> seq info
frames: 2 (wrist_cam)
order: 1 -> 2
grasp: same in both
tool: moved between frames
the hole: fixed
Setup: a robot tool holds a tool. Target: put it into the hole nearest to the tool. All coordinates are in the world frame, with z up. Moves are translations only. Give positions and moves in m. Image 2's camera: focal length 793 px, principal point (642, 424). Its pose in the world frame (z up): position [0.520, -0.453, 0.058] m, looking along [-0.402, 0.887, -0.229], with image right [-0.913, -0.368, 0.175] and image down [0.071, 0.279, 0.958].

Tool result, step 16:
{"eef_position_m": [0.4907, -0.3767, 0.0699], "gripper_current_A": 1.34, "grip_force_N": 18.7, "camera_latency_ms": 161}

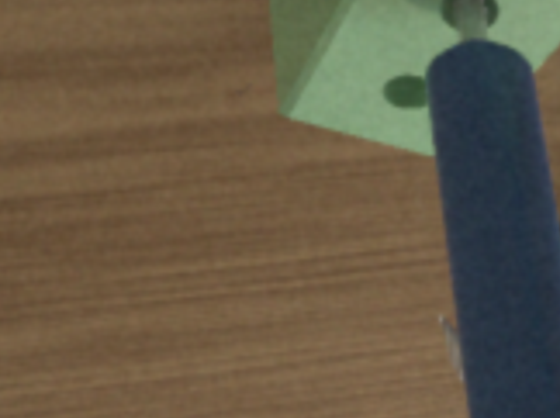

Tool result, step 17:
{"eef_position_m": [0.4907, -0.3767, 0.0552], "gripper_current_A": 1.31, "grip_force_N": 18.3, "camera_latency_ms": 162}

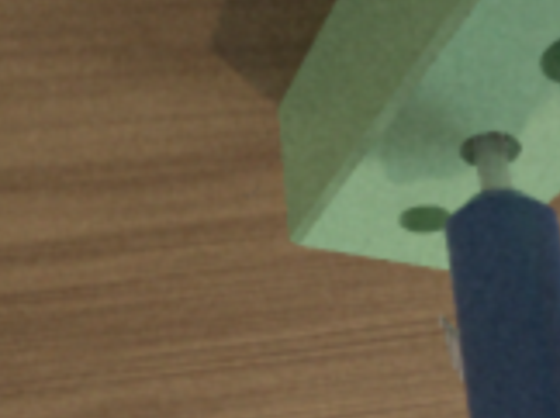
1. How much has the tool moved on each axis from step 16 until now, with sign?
[0.0000, 0.0000, -0.0147]
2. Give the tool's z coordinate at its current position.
0.0552 m
